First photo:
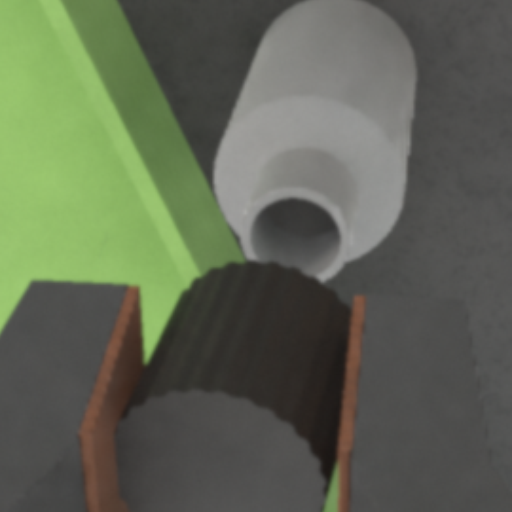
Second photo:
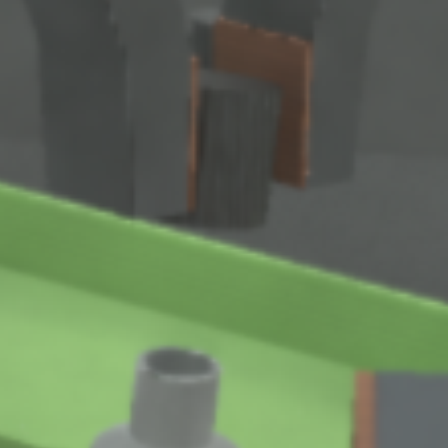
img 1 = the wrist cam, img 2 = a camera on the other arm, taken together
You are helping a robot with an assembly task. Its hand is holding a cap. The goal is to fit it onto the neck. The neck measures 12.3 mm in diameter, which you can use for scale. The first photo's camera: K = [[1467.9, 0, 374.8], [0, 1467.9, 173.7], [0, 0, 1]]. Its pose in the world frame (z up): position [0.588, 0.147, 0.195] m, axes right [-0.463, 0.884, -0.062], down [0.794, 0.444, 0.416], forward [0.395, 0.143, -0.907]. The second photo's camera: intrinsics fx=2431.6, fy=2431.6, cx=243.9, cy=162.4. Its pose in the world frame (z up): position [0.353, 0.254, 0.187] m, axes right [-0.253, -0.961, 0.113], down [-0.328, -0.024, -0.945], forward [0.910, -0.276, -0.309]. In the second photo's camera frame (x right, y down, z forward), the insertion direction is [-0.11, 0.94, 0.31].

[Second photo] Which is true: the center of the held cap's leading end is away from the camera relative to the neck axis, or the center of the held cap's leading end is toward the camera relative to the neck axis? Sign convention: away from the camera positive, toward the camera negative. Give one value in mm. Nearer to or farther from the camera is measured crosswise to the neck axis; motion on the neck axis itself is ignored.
-0.1
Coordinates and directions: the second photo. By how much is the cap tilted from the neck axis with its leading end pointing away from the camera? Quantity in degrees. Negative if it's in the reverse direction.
-8.5
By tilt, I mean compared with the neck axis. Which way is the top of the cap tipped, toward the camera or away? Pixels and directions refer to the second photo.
away
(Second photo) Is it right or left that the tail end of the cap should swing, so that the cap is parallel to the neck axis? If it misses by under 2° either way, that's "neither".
neither
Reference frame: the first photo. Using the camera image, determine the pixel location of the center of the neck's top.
(295, 238)
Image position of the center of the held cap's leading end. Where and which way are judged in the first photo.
(267, 342)
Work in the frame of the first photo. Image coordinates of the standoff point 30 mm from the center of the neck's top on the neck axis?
(259, 388)
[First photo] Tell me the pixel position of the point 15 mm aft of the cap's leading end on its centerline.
(228, 445)
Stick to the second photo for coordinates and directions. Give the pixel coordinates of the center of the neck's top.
(178, 363)
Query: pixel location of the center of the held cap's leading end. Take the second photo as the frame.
(198, 215)
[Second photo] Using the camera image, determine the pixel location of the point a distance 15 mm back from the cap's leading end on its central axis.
(210, 109)
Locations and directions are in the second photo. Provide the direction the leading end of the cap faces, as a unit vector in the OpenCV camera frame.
[-0.12, 0.98, 0.16]
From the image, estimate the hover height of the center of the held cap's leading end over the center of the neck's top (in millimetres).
22.6 mm
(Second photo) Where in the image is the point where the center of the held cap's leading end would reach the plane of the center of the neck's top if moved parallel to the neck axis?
(181, 363)
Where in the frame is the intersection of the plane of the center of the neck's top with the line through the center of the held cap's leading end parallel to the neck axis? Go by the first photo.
(293, 235)
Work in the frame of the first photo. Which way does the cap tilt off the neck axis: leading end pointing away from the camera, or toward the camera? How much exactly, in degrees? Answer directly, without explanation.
Toward, 7.2°
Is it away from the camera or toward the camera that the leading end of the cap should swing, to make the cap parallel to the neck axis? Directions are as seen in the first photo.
Away
